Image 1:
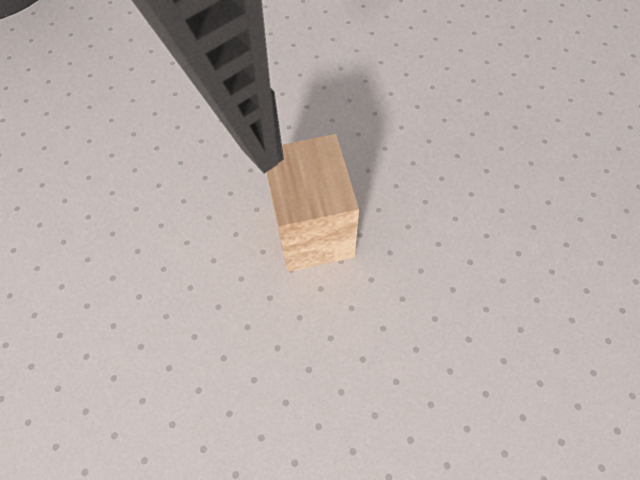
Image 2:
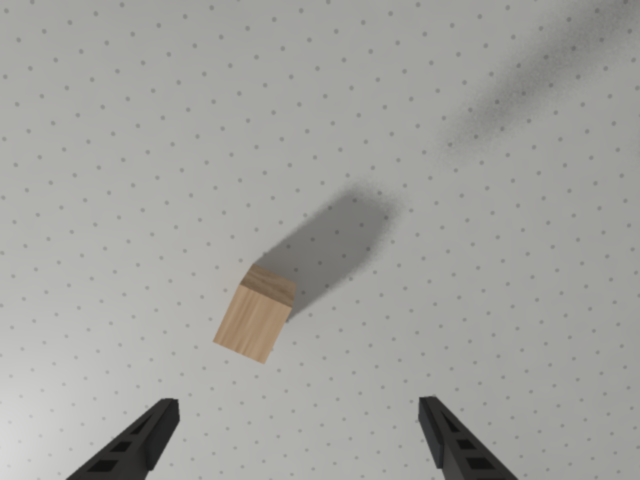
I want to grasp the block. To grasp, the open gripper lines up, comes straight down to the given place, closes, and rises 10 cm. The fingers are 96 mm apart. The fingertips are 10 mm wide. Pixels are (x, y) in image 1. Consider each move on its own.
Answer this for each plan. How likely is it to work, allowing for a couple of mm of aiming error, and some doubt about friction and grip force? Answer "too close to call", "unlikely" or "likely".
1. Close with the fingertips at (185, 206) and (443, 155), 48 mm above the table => unlikely
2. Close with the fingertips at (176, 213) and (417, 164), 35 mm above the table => likely
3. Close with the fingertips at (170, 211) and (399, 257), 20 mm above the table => too close to call
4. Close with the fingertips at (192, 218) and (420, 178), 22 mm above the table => likely
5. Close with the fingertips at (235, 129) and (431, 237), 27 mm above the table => unlikely
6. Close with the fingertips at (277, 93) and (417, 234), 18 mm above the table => unlikely
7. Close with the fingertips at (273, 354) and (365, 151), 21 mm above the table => unlikely
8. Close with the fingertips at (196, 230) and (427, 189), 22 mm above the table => likely
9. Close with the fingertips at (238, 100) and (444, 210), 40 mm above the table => unlikely
